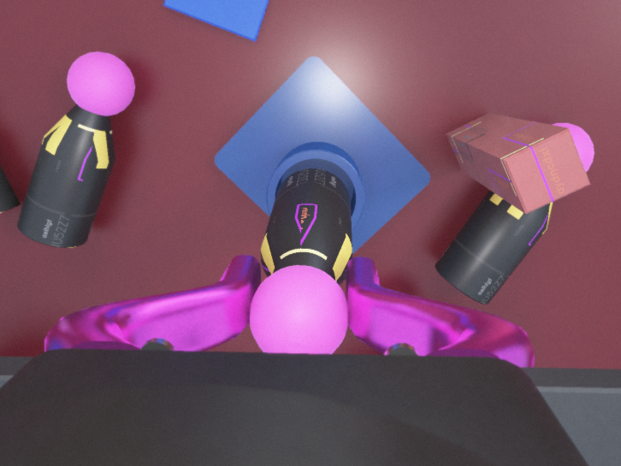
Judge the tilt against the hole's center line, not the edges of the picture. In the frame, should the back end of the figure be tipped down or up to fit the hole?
up
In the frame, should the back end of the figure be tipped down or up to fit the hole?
up
